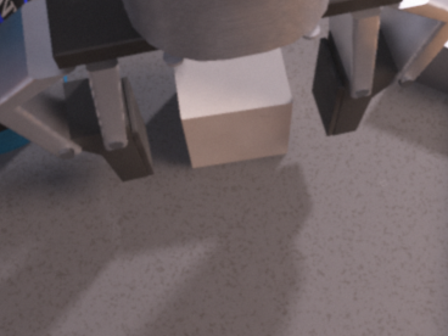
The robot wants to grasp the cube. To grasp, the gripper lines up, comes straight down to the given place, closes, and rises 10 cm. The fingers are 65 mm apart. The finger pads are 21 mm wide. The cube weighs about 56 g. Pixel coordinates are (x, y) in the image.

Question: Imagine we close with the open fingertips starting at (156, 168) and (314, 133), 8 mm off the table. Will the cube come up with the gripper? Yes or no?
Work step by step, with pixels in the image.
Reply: Way in: clear.
The fingers overlap it by 32 mm from their tips.
Width at the pads: 39 mm
Once gripped, the pads press on it head-on.
Weight: about 56 g
Center of mass: (230, 94), 17 mm horizontally from the middle of where it's gripped
The pads can hold that.
Answer: Yes
